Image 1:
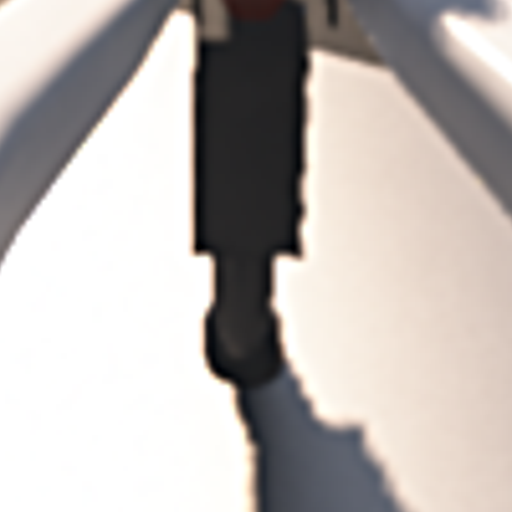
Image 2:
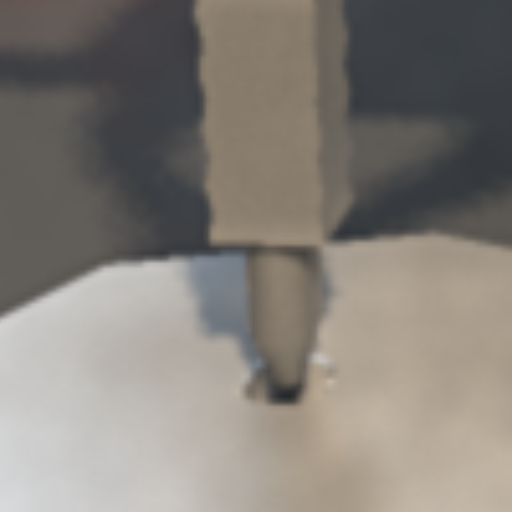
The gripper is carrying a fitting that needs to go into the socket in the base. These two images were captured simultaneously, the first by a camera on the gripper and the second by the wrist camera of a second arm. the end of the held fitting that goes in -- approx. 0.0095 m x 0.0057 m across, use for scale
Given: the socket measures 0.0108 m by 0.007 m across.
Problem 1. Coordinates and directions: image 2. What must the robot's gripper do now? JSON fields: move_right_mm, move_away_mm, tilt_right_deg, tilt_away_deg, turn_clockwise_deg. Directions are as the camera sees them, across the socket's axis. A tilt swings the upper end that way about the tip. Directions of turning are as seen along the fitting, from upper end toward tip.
{"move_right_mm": -0.2, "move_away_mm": -0.1, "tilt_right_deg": 0, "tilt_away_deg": 0, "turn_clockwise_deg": 0}

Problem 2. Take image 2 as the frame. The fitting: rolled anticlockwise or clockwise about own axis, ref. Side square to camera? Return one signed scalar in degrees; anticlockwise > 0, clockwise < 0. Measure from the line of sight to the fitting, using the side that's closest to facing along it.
-14
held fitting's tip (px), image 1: x=241, y=339
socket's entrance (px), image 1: x=242, y=339
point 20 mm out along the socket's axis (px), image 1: x=247, y=154
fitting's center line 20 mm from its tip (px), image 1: x=246, y=154
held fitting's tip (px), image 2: x=289, y=376
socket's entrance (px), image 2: x=287, y=378
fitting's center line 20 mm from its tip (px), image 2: x=279, y=155
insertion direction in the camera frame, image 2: [0.04, 0.86, 0.51]
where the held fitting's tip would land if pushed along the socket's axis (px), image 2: x=289, y=378
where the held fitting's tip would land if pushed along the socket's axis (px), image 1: x=240, y=340

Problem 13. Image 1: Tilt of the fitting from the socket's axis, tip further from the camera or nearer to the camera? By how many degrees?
0°
